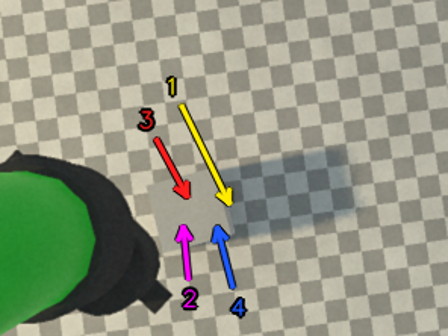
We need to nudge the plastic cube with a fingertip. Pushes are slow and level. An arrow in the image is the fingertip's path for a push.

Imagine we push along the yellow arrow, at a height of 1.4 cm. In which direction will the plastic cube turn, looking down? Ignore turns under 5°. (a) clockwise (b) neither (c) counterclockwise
a
